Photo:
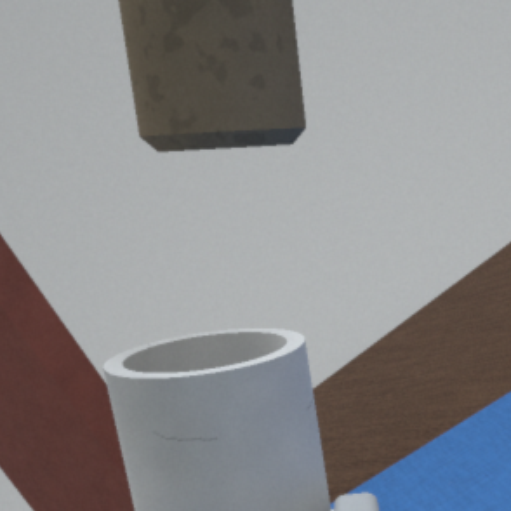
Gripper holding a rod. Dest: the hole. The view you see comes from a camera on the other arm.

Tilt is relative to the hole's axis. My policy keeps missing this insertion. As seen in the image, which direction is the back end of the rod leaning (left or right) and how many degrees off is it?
Right, 2 degrees

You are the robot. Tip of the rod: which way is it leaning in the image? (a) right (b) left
b

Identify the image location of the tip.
[226, 148]

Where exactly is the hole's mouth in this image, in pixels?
[206, 351]

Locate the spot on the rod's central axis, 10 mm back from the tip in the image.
[215, 67]

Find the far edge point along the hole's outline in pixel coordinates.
[205, 335]

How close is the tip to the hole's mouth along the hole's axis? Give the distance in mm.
26.5 mm

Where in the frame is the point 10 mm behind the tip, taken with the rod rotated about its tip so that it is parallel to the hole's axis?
[212, 67]

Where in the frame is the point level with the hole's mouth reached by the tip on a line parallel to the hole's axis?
[259, 344]
